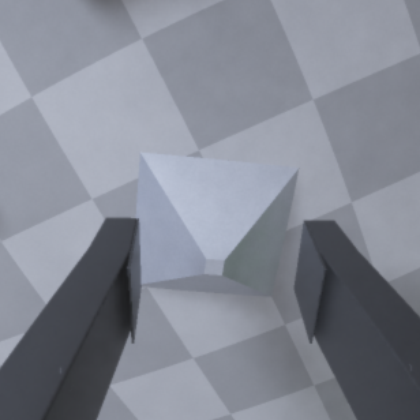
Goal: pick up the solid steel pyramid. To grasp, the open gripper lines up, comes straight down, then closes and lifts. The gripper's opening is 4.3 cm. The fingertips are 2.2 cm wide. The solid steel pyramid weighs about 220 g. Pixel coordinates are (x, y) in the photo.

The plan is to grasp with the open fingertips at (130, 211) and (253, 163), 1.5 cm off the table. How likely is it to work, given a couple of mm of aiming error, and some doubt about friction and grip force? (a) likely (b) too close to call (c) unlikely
c
